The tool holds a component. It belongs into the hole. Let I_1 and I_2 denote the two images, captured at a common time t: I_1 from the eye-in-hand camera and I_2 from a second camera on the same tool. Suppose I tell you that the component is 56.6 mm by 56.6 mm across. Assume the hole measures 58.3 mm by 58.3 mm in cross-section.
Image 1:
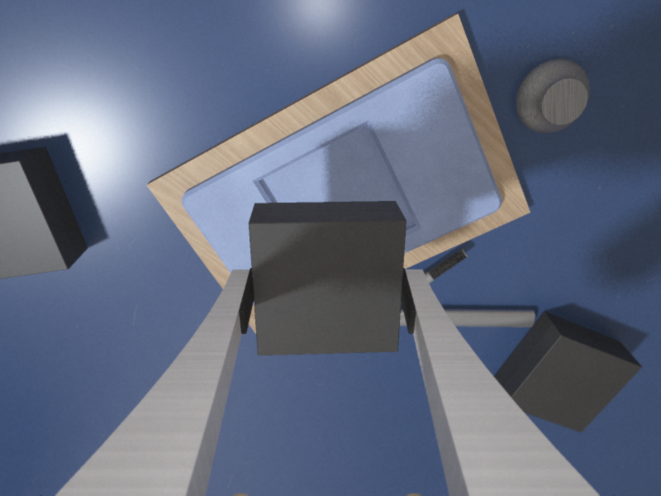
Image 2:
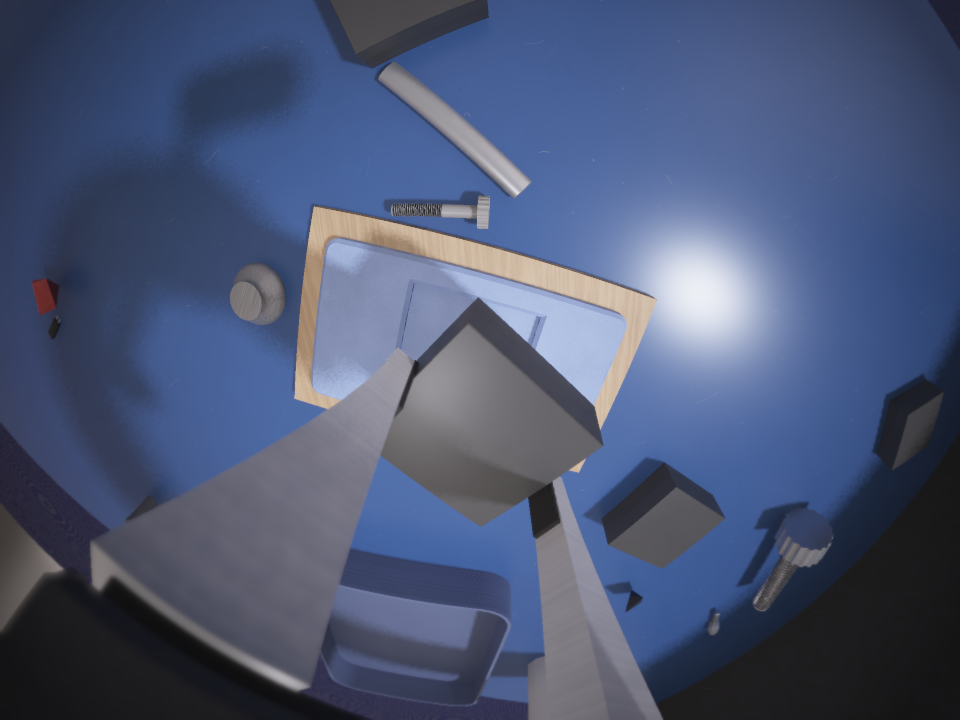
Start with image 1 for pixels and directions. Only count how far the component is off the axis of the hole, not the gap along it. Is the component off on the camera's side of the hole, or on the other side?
the other side

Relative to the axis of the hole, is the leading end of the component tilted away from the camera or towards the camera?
away

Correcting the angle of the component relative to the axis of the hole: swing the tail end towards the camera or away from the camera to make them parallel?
away

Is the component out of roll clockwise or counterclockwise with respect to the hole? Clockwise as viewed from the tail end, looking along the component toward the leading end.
clockwise

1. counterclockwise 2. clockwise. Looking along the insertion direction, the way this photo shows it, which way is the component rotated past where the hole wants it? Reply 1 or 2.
2

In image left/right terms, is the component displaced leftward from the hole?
Yes

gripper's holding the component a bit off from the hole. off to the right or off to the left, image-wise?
to the left

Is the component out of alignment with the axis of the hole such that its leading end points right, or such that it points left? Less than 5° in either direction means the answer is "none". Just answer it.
none

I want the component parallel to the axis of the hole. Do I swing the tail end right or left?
left
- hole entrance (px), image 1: [339, 205]
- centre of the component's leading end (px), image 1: [325, 265]
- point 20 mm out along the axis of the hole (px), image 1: [341, 221]
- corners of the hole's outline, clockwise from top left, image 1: [258, 182], [367, 125], [416, 227], [315, 274]
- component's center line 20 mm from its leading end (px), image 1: [327, 287]
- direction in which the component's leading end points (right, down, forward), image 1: [-0.04, -0.39, 0.92]
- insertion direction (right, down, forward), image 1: [-0.02, -0.45, 0.89]
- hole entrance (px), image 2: [461, 359]
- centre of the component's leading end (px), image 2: [483, 404]
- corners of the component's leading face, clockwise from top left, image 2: [478, 296], [594, 405], [486, 485], [378, 400]
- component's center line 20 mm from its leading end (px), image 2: [476, 437]
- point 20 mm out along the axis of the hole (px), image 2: [456, 379]
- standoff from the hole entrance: 43.3 mm
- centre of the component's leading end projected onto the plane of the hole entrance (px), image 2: [487, 355]
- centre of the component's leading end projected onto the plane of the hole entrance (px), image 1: [324, 223]
